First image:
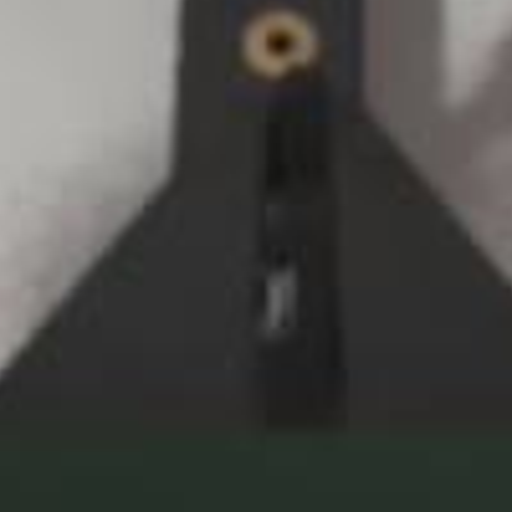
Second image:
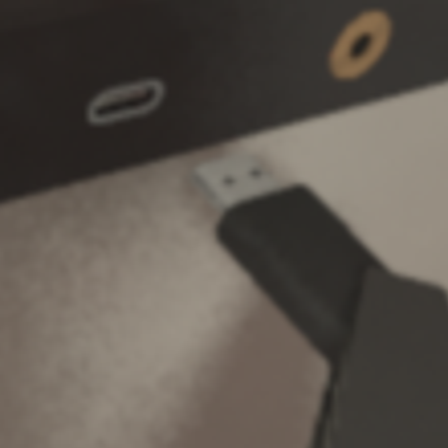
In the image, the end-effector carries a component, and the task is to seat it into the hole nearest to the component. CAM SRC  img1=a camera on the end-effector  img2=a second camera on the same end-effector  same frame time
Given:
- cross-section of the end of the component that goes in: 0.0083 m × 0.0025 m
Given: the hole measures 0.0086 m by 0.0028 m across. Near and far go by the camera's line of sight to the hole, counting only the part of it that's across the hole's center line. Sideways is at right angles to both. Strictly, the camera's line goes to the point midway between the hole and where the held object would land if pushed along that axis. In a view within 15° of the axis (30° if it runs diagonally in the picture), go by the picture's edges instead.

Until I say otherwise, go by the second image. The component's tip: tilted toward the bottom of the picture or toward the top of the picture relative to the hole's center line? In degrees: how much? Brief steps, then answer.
Tip at (219, 165)
20 mm back along its center line: (341, 296)
If it were straight, that would be at (347, 281)
The difference has a component of 15.3 px toward the bottom of the picture
At about 10.25 px/mm, that's 15.3 / 10.25 = 1.5 mm
Its tail end leans asin(1.5 / 20) = 4° that way, so its tip points toward the top of the picture
Final answer: 4 deg up
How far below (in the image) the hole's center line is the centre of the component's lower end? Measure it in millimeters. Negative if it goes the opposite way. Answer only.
-1.6
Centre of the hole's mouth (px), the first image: (274, 302)
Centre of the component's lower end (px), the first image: (273, 243)
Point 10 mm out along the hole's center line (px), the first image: (274, 272)
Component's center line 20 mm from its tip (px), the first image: (291, 172)
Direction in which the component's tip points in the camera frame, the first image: [-0.11, 0.50, 0.86]
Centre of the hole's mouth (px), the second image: (126, 101)
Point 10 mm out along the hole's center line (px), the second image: (183, 154)
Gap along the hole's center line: 13.0 mm
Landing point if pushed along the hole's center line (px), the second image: (143, 96)
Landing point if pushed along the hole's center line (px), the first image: (274, 284)
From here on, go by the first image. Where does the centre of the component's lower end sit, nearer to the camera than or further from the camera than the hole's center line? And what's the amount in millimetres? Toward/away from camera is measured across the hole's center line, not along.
2.4 mm further
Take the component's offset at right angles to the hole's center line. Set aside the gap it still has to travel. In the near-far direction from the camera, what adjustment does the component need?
Move it nearer the camera.
